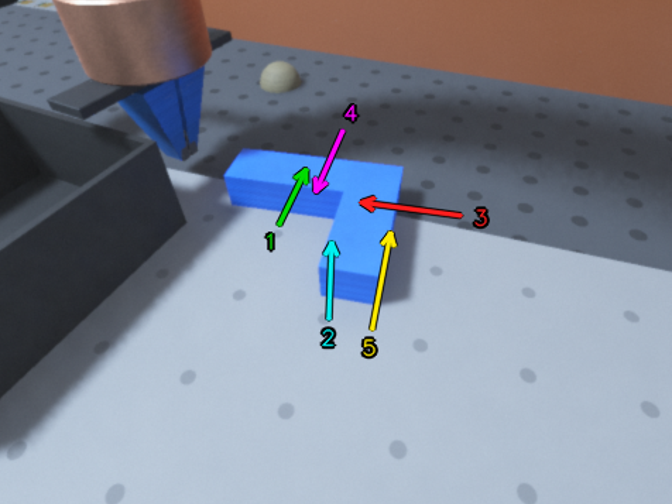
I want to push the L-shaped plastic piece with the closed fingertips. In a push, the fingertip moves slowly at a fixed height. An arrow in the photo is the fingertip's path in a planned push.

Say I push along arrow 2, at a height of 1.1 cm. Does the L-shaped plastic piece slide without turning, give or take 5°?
Yes
